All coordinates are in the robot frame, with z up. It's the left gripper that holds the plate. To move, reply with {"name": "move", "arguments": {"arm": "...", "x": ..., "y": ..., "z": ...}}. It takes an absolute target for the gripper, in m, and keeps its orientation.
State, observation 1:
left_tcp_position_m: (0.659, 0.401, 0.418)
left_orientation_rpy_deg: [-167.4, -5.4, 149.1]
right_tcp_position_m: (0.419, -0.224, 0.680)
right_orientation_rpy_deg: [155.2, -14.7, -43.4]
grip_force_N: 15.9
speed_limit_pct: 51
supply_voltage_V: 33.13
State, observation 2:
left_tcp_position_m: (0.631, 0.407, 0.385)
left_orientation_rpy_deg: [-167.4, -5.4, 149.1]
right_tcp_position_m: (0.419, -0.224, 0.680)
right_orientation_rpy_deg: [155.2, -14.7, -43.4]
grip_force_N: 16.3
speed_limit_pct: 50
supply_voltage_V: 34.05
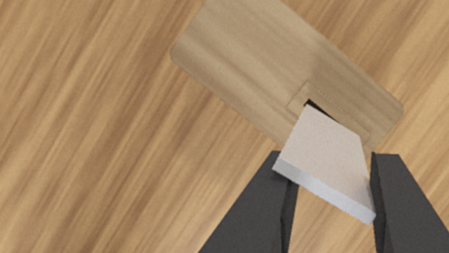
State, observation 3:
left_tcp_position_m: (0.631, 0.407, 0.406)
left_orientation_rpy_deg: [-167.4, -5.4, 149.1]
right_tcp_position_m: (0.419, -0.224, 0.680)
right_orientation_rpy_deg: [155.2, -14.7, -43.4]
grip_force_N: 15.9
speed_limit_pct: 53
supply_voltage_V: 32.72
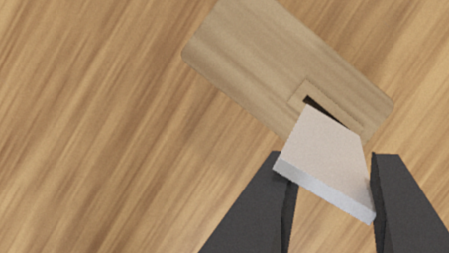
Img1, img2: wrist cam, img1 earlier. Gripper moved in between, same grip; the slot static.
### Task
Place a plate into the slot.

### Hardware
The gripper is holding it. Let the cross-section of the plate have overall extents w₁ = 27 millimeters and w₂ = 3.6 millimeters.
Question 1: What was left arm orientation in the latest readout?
[-167.4, -5.4, 149.1]

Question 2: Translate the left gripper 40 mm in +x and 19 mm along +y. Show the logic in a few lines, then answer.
Now at (0.631, 0.407, 0.406)
Move by (0.040, 0.019, 0.000)
x: 0.631 + 0.040 = 0.671
y: 0.407 + 0.019 = 0.426
z: 0.406 + 0.000 = 0.406
Answer: {"name": "move", "arguments": {"arm": "left", "x": 0.671, "y": 0.426, "z": 0.406}}
